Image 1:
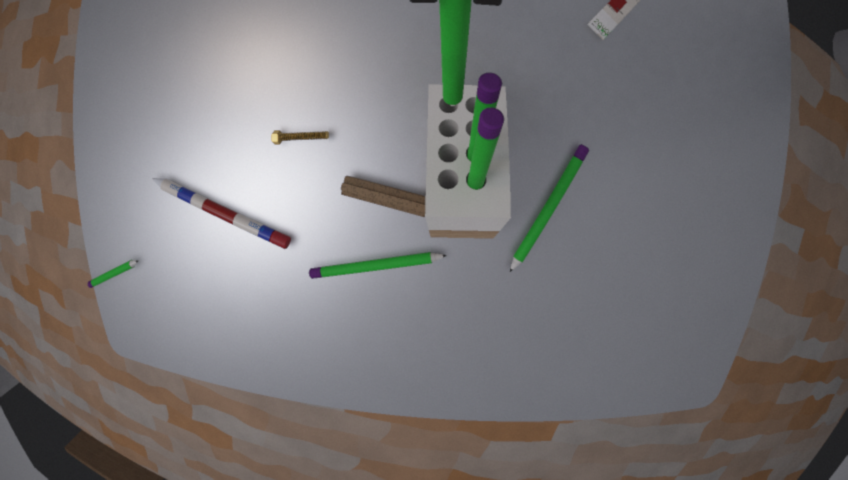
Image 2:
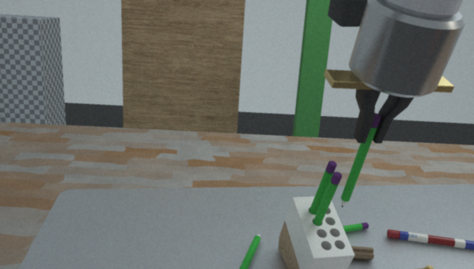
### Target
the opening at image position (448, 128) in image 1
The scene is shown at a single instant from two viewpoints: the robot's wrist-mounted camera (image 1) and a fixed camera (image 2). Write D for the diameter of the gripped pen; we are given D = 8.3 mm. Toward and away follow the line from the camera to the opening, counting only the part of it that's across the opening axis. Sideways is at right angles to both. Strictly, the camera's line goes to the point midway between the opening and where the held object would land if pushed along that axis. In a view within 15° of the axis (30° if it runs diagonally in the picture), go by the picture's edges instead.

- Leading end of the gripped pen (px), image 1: [452, 105]
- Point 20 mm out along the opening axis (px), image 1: [448, 110]
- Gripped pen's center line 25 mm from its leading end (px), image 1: [453, 81]
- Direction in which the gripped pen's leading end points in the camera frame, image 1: [0.06, 0.04, 1.00]
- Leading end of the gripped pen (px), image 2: [342, 207]
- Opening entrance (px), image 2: [334, 232]
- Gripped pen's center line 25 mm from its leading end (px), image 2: [349, 187]
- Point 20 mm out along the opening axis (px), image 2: [340, 220]
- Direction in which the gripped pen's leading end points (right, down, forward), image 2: [-0.13, 0.81, 0.57]
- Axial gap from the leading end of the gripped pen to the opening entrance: 33.8 mm
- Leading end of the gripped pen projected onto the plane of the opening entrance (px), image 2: [331, 228]
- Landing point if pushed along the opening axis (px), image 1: [451, 136]
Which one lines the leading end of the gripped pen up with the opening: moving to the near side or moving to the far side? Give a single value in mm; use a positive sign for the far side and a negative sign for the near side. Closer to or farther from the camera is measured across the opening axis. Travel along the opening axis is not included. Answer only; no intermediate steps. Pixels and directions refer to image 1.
+4.8
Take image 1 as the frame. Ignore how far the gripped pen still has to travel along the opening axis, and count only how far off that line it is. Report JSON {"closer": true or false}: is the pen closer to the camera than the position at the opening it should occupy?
{"closer": true}
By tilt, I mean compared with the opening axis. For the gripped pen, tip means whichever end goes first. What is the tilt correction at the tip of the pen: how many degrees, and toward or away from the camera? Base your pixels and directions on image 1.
6° toward the camera
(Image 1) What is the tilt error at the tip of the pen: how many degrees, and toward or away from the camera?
6° away from the camera
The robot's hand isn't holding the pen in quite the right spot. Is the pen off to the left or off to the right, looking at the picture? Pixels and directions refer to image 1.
It's off to the right.
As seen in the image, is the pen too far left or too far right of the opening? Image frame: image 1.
Too far right
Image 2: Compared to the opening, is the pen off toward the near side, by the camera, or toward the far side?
Toward the far side, 2.8 mm.
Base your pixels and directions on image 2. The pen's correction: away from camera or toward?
Toward the camera.
